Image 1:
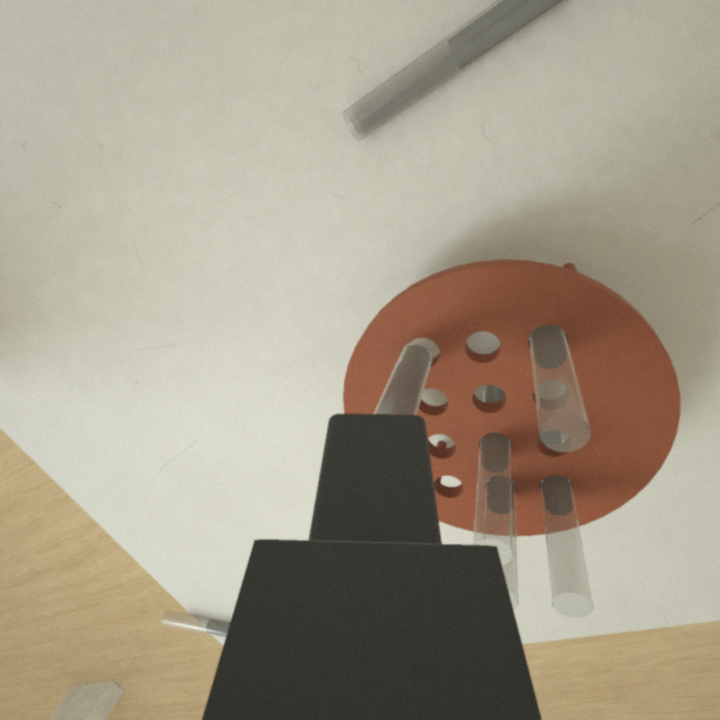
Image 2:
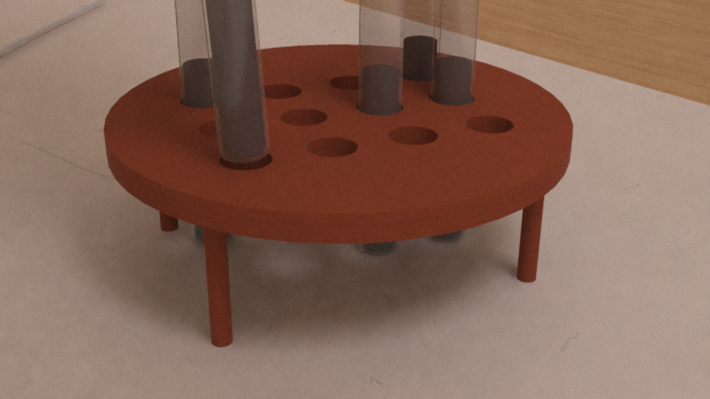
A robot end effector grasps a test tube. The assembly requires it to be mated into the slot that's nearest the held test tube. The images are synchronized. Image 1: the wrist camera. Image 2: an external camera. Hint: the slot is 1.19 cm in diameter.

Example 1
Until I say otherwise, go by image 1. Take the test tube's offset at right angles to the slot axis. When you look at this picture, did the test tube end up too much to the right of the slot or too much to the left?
left
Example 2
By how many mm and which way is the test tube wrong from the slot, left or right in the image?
1.6 mm left
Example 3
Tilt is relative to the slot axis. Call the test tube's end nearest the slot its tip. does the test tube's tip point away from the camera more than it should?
yes
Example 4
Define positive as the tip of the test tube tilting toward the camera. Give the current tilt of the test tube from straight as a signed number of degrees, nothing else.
-3.0
